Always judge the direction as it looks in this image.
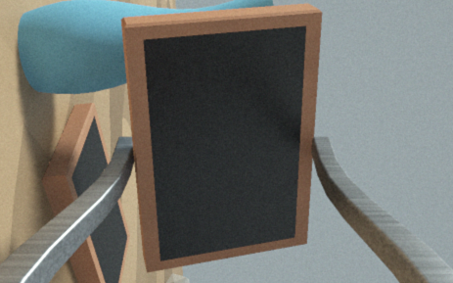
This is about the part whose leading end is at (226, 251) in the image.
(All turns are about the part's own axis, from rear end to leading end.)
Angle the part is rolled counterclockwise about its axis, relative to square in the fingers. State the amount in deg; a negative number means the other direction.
+15
